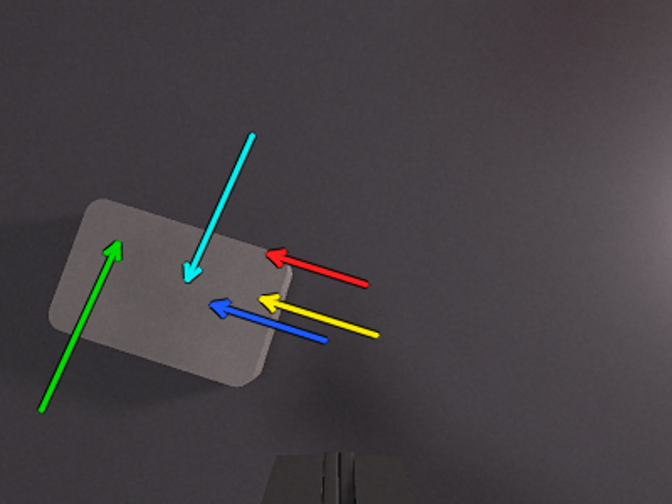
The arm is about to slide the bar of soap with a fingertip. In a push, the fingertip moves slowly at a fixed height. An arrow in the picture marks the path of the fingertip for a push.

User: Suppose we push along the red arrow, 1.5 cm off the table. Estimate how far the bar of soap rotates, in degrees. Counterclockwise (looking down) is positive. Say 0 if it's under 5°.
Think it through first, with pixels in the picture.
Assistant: The push goes from (365, 284) to (269, 254).
In the picture, it goes mostly left.
The center of mass is at (176, 292).
The push's line passes above the center of mass.
Pushing left, above the center of mass, turns it counterclockwise.
Answer: 10
